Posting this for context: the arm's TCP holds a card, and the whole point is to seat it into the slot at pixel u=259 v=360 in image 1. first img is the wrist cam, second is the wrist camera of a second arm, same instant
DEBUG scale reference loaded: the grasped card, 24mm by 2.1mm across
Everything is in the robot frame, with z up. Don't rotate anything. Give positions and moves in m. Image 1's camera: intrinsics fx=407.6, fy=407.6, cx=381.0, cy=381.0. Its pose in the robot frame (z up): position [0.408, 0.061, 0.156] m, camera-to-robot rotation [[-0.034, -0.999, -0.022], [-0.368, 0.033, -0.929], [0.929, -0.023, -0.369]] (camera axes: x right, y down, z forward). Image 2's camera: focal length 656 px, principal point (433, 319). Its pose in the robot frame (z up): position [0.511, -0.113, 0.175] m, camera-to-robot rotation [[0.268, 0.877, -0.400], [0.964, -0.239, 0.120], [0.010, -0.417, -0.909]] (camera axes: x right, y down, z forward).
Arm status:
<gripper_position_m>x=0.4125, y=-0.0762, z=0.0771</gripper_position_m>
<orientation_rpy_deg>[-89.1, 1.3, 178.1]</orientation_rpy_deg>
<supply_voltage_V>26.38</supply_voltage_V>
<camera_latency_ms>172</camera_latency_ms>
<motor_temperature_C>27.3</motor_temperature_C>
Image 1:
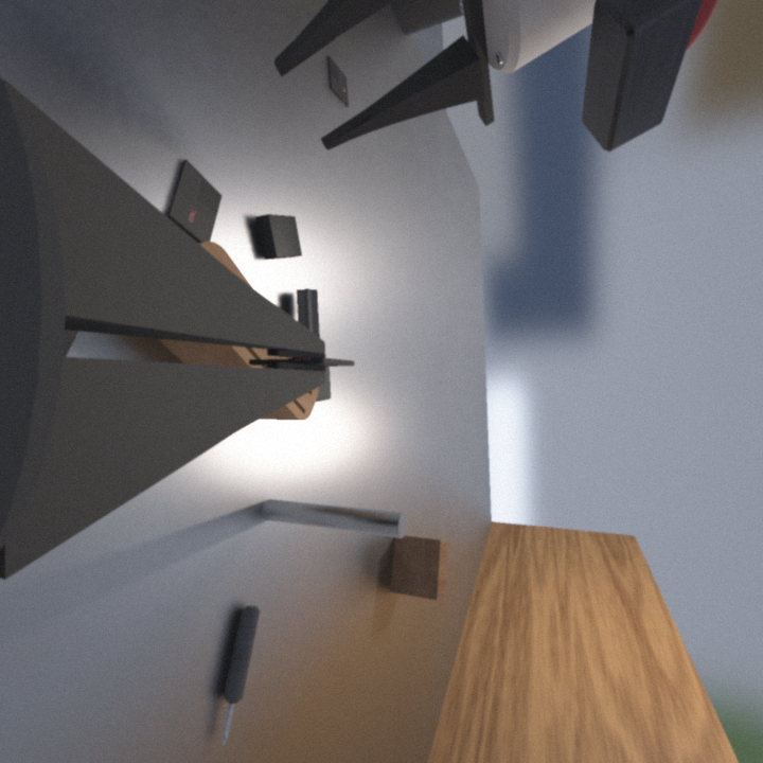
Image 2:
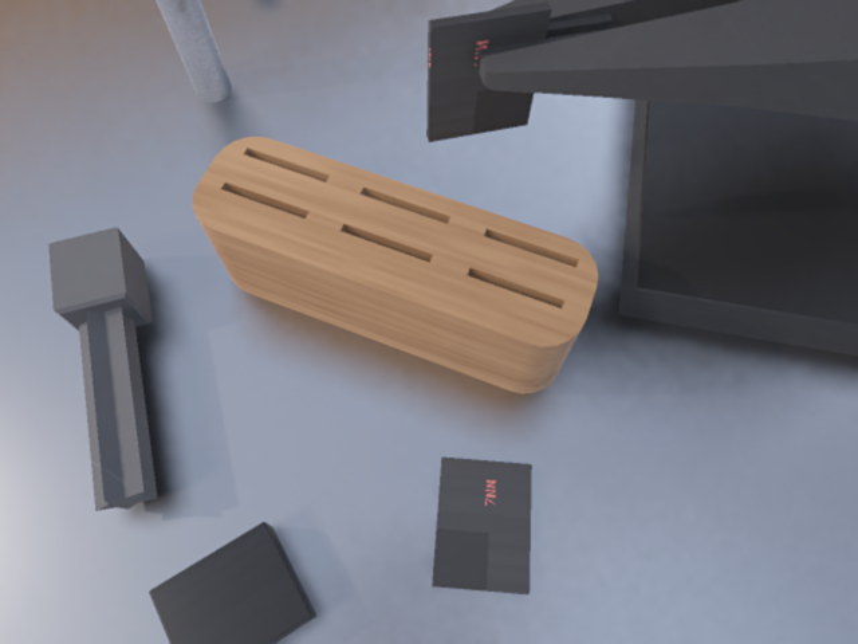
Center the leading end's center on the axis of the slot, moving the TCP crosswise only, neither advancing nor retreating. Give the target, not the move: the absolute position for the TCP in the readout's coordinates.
x=0.4150, y=-0.0950, z=0.0771
